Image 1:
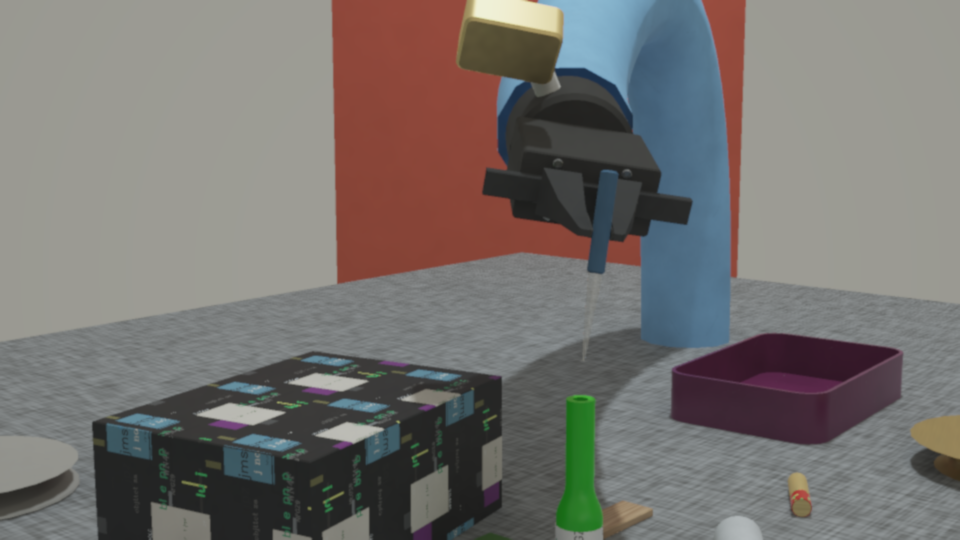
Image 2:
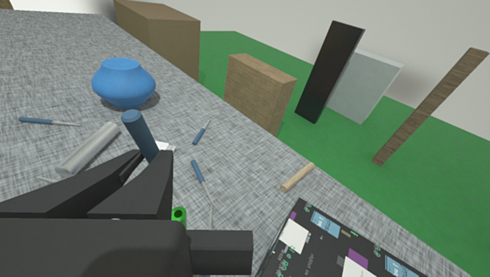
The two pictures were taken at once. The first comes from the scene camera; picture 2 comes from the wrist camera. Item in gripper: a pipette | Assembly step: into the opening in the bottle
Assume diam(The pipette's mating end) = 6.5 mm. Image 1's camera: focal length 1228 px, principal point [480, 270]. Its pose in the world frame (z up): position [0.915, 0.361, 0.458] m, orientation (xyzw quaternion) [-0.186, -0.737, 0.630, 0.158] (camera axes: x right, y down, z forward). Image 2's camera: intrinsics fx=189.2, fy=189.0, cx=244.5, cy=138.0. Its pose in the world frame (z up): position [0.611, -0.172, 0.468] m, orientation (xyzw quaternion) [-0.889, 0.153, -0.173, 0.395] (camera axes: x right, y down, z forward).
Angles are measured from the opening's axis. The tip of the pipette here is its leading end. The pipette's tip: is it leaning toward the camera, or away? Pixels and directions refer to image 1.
toward
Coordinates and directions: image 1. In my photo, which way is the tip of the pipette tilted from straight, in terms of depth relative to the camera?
Toward the camera
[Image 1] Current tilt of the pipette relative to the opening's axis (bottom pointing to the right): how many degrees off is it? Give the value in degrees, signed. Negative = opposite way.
-7.3
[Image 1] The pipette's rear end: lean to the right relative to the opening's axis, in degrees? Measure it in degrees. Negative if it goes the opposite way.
7.3
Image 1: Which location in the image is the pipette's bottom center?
[583, 361]
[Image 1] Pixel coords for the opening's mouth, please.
[580, 399]
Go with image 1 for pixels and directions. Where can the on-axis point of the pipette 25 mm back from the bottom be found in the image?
[590, 305]
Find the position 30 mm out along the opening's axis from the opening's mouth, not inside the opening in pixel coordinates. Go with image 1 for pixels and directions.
[581, 333]
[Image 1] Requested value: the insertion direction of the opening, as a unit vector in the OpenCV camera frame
[0.00, 0.99, 0.16]
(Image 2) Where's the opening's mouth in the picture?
[178, 213]
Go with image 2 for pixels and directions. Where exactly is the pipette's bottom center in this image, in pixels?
[177, 198]
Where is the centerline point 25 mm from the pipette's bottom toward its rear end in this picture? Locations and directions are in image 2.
[168, 183]
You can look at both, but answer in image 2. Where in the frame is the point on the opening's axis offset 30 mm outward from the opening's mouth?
[176, 192]
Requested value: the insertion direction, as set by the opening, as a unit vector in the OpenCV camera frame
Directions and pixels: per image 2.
[-0.19, 0.76, 0.63]
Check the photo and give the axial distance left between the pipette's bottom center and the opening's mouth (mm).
18
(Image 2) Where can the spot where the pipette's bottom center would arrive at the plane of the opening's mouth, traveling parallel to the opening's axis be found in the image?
[178, 211]
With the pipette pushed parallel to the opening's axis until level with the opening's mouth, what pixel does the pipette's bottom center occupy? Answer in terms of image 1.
[582, 400]
